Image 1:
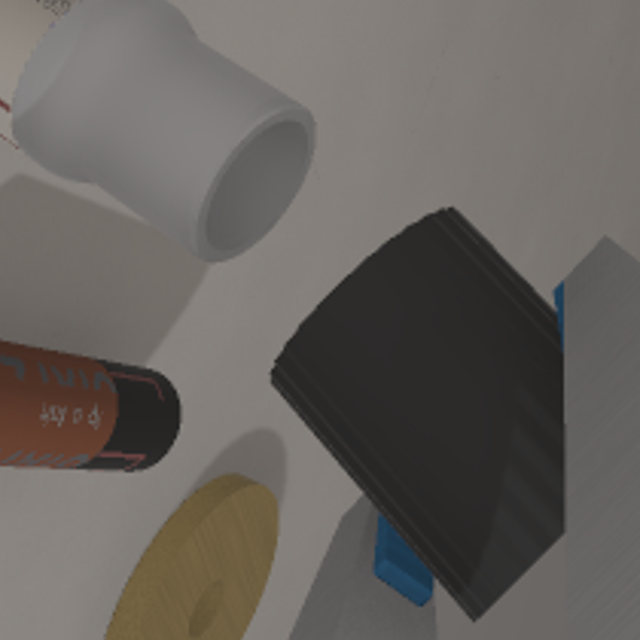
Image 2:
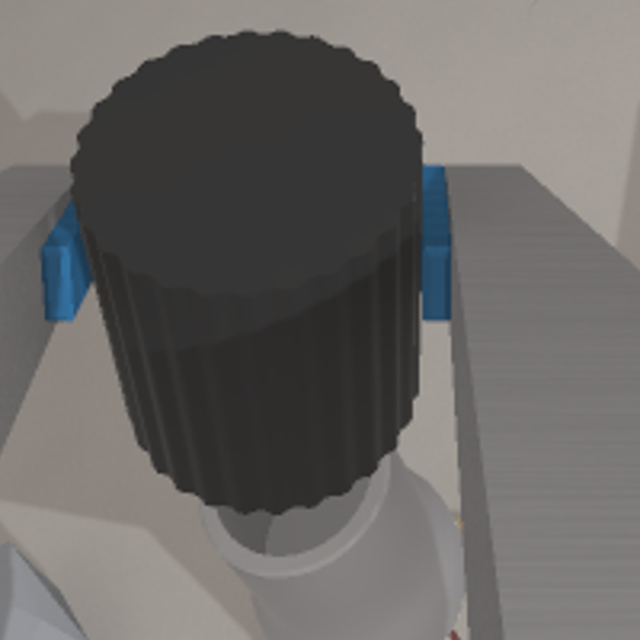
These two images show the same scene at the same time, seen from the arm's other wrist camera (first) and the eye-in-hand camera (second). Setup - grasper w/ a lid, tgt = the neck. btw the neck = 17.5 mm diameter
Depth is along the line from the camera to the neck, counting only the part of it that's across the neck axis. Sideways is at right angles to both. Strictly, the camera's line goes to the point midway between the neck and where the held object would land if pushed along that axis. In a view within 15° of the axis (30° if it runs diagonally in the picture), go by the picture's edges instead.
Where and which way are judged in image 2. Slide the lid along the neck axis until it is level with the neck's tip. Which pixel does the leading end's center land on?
(328, 460)
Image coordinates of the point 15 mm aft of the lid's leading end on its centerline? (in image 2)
(260, 257)
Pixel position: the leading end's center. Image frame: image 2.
(274, 374)
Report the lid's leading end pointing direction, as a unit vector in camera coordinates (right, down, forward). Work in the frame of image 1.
[-0.68, -0.67, 0.31]
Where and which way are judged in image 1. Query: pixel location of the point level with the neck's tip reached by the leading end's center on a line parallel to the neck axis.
(248, 214)
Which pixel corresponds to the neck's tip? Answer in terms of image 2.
(292, 472)
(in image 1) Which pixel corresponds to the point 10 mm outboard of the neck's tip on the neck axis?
(338, 239)
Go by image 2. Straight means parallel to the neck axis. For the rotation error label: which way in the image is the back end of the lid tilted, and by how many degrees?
Right, 13°
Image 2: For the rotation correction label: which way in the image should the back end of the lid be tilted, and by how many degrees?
Left, 13°
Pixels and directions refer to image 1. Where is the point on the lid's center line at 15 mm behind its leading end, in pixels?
(479, 419)
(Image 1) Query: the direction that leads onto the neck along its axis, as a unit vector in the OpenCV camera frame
[-0.80, -0.46, 0.38]
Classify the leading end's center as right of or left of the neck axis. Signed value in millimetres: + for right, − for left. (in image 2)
3.0
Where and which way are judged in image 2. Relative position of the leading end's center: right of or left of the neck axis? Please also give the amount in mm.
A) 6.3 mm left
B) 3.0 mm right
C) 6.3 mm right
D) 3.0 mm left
B
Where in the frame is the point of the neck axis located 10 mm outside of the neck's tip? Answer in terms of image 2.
(255, 416)
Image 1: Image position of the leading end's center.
(367, 296)
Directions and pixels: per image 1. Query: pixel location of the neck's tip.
(258, 185)
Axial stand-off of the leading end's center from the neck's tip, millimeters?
14.8 mm
